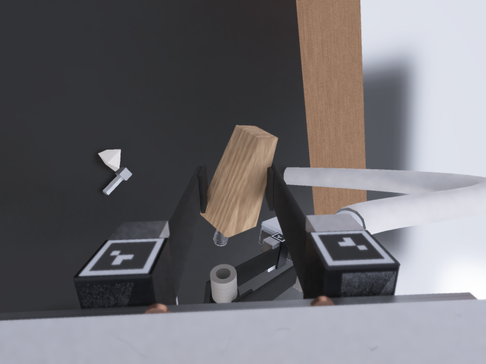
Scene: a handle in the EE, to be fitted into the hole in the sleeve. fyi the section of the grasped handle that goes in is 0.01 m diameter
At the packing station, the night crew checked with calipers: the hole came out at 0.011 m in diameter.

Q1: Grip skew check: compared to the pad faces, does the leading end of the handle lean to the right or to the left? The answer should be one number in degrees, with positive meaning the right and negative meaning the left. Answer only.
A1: -19

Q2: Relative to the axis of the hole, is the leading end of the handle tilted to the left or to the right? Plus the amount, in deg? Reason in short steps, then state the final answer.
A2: Leading end at (219, 241)
50 mm back along its center line: (241, 179)
If it were straight, that would be at (214, 176)
The difference has a component of 26.1 px to the right
At about 1.63 px/mm, that's 26.1 / 1.63 = 16.0 mm
Its tail end leans asin(16.0 / 50) = 19° that way, so its leading end points to the left
Final answer: Left, 19°

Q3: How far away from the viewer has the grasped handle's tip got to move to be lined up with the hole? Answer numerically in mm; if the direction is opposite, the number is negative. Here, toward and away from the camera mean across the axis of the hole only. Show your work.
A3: Leading end at (219, 241), hole at (223, 273)
Gap along the axis ≈ 30.4 mm
Pushed straight in, it lands at (221, 274)
Its miss has a component of 1.0 px toward the viewer
Scale that way ≈ 0.99 px/mm
Offset = 1.0 / 0.99 = 1.0 mm
Final answer: +1.0
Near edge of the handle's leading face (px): (219, 246)
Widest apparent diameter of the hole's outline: 15 px
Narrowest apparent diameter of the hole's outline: 11 px
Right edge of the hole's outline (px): (230, 272)
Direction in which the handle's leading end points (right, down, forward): [-0.30, 0.86, 0.41]
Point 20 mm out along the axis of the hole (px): (221, 252)
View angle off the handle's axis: 53°
